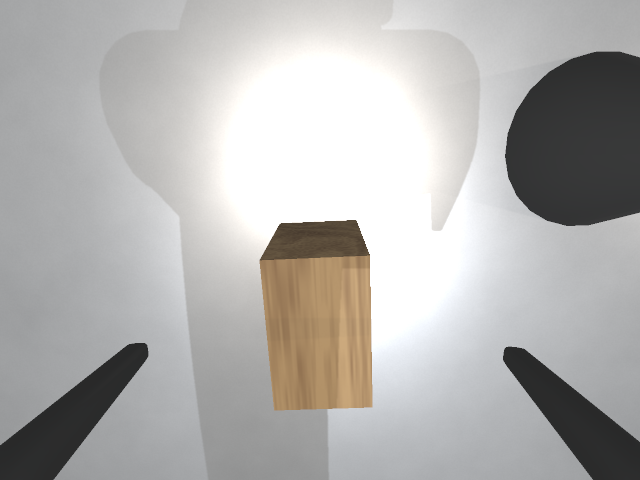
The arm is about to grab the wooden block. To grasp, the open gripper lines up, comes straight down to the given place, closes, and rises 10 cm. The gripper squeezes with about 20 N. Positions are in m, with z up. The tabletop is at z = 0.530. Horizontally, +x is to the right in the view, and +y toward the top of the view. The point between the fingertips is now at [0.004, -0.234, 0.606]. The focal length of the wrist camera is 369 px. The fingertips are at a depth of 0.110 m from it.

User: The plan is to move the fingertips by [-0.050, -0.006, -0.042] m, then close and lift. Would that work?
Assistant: No
